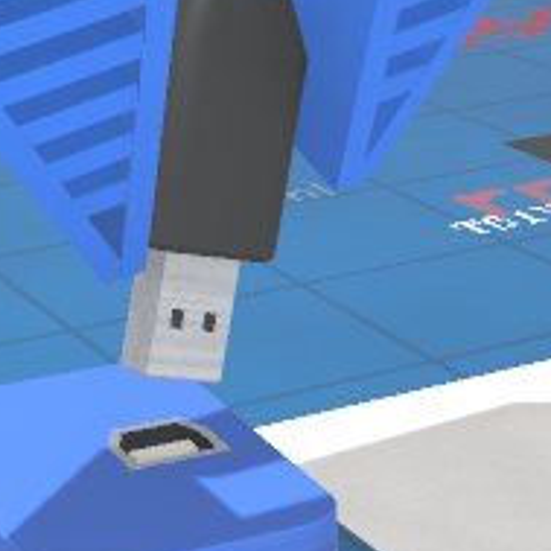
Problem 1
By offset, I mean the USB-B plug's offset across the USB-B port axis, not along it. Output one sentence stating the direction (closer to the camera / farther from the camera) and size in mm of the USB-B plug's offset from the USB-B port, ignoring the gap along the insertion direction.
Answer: The USB-B plug is 4 mm closer to the camera.

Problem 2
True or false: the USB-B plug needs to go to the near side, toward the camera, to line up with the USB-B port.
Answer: False

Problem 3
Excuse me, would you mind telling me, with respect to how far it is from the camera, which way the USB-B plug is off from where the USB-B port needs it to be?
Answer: Too near the camera

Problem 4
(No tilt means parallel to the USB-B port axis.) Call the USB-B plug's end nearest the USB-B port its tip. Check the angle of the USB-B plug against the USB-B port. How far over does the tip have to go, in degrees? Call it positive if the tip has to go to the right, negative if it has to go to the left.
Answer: +11.9°

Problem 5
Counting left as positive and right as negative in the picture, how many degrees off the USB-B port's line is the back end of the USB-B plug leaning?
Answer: -11.9°

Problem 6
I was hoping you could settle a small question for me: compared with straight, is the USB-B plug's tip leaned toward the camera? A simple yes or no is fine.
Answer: Yes
